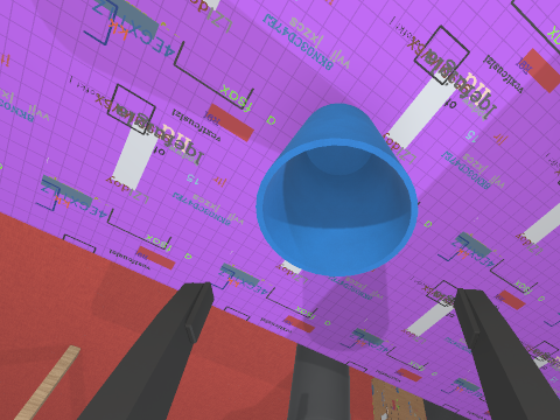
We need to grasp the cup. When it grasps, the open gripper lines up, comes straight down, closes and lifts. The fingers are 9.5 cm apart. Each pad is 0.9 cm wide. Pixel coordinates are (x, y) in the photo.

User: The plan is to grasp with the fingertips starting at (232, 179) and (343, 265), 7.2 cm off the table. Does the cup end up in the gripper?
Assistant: No.
